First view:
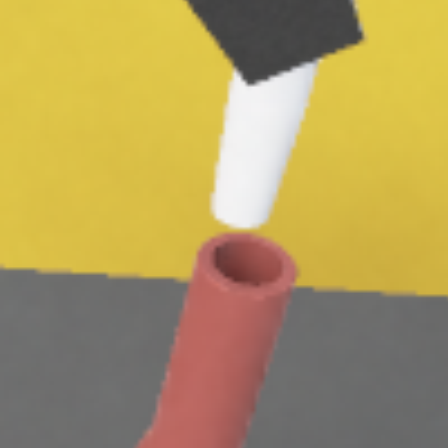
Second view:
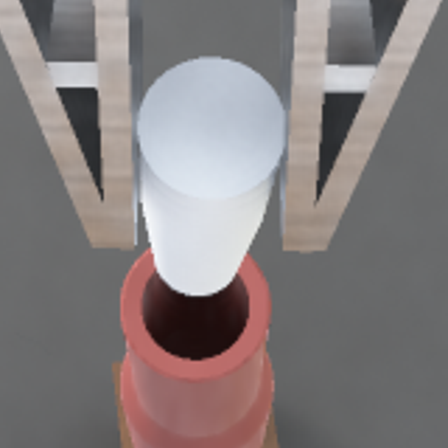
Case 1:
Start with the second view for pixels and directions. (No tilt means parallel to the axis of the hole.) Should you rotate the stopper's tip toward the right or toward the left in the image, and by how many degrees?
Toward the right, 1.9°
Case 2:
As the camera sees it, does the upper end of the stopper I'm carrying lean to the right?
Yes
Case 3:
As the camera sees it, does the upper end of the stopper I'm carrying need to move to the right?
No
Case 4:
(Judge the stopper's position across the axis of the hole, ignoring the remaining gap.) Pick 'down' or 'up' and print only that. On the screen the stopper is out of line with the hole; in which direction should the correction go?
down
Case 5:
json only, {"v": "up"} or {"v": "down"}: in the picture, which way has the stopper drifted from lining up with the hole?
{"v": "up"}
